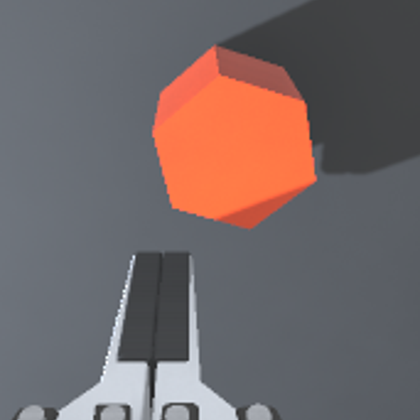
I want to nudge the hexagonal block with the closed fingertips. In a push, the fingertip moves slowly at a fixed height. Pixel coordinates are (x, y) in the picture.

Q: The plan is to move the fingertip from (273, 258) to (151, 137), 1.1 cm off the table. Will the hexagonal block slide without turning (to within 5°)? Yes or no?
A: No
